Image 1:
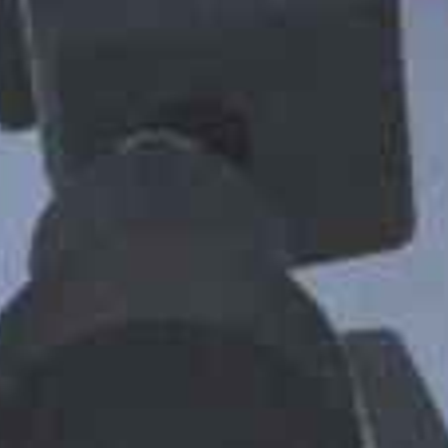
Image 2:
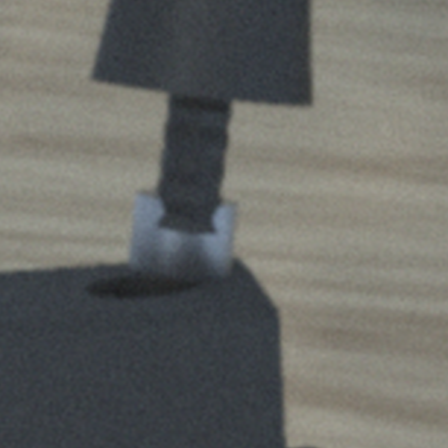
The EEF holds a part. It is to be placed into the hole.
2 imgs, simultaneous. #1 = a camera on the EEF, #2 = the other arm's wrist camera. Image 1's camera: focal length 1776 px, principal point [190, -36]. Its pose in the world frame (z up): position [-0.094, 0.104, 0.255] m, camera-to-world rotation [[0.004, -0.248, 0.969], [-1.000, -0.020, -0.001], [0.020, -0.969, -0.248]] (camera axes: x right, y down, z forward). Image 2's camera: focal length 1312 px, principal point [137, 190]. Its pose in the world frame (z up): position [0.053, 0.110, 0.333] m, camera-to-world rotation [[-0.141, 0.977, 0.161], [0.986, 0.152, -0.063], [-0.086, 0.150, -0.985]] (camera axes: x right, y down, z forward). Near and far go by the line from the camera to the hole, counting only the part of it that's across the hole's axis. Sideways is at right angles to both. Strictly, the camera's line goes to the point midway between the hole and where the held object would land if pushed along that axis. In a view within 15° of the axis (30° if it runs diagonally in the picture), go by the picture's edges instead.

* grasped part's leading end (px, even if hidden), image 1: [158, 181]
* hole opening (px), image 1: [193, 157]
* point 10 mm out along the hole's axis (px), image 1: [213, 192]
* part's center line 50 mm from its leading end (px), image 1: [162, 427]
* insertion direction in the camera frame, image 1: [-0.20, -0.26, 0.94]
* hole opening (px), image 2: [143, 285]
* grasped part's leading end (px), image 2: [178, 270]
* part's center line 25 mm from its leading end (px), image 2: [205, 54]
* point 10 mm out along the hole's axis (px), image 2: [137, 198]
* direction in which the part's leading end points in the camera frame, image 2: [-0.12, 0.99, 0.12]
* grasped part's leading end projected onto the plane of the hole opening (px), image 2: [179, 279]
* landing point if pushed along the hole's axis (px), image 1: [157, 177]
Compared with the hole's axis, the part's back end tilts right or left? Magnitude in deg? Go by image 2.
right, 10°
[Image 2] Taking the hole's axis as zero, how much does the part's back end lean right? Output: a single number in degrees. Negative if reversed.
10
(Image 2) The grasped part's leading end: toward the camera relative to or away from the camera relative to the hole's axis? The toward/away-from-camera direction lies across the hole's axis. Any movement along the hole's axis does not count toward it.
away
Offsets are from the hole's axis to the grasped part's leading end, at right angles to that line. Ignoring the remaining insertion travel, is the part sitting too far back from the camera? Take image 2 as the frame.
Yes.
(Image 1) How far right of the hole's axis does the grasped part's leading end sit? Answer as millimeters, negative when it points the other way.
-4.5
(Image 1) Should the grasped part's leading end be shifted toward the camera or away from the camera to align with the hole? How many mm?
toward, 0.1 mm
